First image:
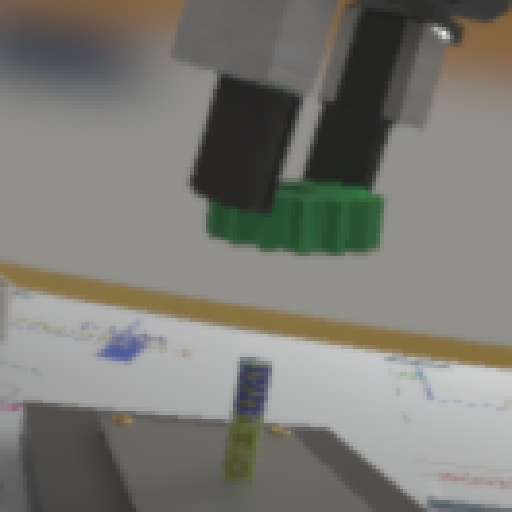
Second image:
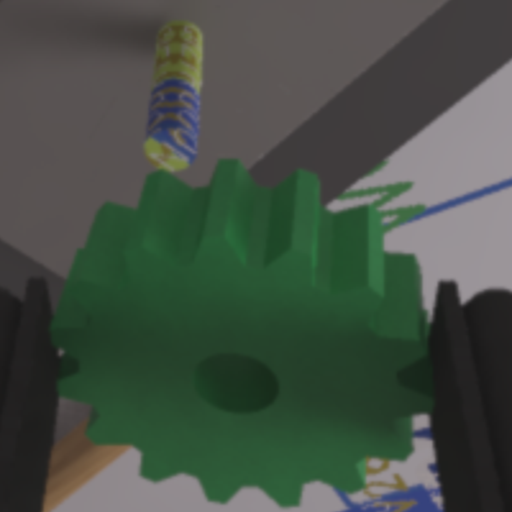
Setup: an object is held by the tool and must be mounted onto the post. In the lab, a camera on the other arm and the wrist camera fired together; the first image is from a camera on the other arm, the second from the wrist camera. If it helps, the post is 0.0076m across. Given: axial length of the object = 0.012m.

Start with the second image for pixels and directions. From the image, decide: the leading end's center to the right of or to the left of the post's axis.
right
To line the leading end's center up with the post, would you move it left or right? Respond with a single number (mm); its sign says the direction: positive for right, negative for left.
-10.6
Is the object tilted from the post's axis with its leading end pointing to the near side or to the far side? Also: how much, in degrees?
1° to the far side
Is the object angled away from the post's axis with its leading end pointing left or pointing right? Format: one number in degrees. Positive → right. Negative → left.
7
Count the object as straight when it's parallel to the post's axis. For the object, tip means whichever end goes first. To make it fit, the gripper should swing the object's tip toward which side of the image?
Left
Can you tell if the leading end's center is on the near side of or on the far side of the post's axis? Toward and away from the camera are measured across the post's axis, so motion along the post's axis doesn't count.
near side
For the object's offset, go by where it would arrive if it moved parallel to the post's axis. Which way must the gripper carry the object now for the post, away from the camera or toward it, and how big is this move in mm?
Away from the camera, 1.9 mm.
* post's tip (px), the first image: (256,361)
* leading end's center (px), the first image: (292,239)
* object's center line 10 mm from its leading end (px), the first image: (296,197)
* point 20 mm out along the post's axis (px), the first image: (270,275)
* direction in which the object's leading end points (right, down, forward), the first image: [-0.09, 0.99, 0.09]
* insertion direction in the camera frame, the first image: [-0.16, 0.99, -0.01]
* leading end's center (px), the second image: (247,298)
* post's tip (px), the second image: (170,150)
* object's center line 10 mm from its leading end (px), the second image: (237,368)
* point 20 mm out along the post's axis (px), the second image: (161,254)
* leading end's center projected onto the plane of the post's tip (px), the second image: (245,142)
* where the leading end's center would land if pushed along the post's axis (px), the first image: (274,355)
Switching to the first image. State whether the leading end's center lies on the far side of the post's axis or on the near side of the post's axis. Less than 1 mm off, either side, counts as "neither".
far side
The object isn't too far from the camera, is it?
Yes, it is.
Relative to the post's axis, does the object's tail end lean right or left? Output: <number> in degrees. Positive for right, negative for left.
-4
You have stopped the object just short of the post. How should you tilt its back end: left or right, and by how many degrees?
Right, 4°
